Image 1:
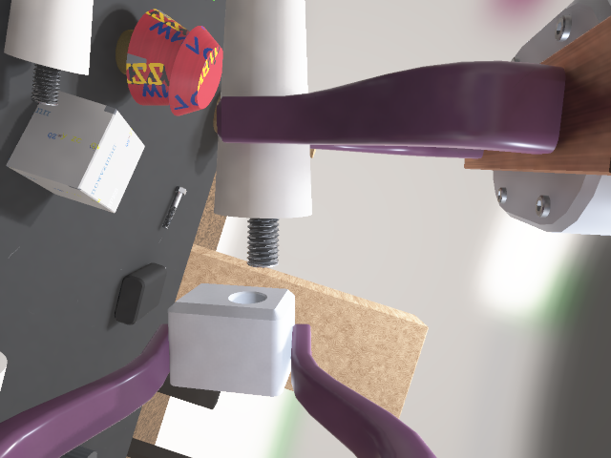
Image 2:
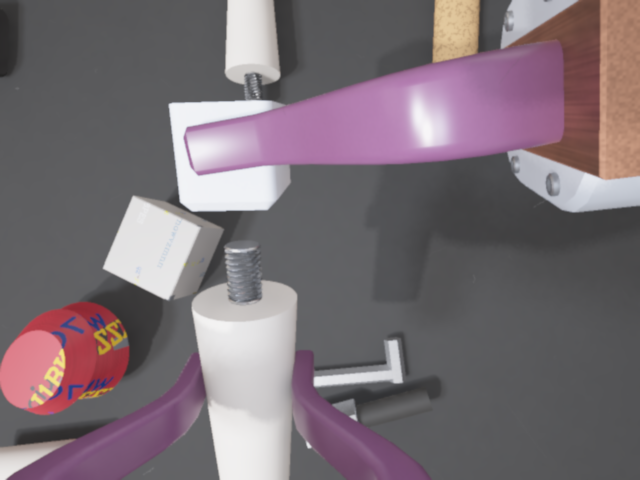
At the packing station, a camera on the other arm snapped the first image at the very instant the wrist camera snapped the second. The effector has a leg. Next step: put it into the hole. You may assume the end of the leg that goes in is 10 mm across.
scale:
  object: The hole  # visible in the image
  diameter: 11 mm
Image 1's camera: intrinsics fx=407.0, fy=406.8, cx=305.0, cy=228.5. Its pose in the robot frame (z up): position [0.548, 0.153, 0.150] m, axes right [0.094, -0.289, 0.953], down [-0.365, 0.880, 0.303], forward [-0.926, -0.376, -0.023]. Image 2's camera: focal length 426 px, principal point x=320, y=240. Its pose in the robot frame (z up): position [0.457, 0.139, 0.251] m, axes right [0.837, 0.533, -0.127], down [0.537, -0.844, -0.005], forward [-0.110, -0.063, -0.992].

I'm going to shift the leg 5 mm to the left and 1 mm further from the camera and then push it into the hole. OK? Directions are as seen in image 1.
Yes. It's already straight, so go ahead.

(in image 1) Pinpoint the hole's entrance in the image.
x=248, y=297

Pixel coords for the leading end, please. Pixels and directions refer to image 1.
x=262, y=264

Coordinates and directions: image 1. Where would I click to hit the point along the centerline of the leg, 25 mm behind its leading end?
x=263, y=182

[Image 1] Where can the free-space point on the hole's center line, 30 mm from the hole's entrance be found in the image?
x=247, y=201

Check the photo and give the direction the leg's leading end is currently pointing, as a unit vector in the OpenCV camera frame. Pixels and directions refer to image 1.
[-0.03, 0.99, 0.14]

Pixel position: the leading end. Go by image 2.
x=242, y=244

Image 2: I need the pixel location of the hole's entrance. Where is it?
x=243, y=202

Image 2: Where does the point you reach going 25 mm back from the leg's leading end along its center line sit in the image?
x=247, y=327

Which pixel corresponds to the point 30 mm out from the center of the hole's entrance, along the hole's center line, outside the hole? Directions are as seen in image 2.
x=250, y=302

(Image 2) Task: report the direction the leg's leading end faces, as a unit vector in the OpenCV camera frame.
[-0.01, -0.96, -0.27]

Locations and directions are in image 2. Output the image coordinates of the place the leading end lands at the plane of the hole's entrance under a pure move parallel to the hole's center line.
x=239, y=205

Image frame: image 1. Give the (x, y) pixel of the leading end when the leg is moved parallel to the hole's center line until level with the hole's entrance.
x=262, y=298

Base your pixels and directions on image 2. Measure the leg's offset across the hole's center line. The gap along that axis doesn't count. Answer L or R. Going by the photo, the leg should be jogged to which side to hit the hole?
R

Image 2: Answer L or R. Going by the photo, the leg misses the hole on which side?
L

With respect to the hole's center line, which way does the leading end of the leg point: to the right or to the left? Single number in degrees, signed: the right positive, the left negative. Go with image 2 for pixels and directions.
+1
